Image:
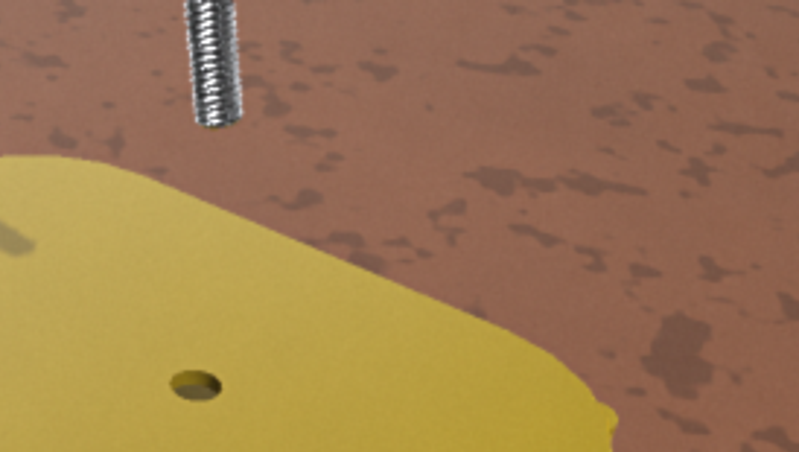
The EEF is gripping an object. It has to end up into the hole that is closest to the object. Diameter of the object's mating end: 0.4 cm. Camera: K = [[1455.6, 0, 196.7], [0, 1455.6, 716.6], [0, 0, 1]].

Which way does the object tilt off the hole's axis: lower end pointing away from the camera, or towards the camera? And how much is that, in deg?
Towards, 2°
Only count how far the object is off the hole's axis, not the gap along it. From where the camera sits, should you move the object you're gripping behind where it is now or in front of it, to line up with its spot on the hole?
In front
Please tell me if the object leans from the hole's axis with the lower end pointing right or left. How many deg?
Right, 10°
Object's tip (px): [219, 119]
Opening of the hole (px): [196, 385]
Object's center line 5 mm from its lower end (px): [214, 57]
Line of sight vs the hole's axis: 55°
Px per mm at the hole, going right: 10.6
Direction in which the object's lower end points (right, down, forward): [0.09, 0.70, 0.71]
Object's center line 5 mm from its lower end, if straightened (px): [225, 58]
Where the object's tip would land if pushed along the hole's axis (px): [194, 371]
